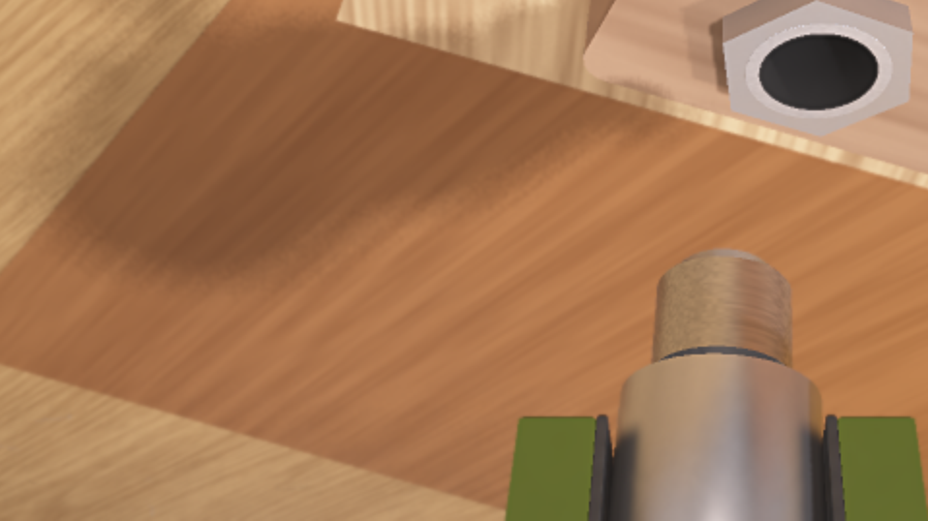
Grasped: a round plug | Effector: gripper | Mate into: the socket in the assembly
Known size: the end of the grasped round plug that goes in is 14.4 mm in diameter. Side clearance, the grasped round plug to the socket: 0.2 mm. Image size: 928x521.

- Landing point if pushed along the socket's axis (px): (723, 84)
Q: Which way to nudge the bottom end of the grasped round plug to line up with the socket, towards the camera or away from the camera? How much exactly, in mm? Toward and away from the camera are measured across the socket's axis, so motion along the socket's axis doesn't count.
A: 1.5 mm towards
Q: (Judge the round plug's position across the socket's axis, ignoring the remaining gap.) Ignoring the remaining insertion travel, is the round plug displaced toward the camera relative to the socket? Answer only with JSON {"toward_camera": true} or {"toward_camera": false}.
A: {"toward_camera": false}
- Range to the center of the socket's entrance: 13.7 cm
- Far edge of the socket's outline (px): (818, 110)
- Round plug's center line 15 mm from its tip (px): (720, 410)
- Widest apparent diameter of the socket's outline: 120 px
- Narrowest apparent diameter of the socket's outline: 76 px
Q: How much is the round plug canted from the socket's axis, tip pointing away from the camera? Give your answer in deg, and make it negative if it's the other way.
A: 0
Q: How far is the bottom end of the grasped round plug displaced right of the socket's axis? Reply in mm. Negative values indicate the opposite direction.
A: -11.9
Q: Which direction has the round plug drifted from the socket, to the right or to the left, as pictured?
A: It has drifted to the left.
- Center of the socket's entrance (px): (818, 73)
